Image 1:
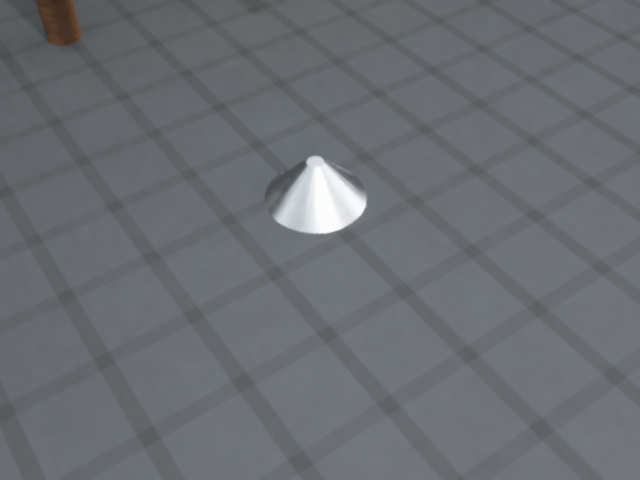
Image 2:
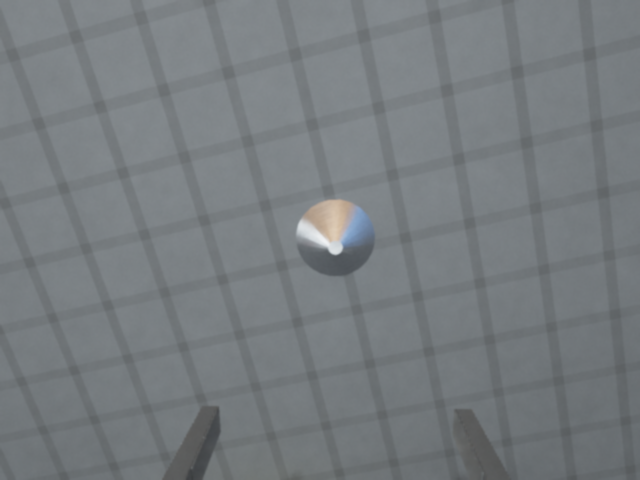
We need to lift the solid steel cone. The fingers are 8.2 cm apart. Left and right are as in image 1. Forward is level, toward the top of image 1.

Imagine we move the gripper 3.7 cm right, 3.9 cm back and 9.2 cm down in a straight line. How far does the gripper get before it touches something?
All the way
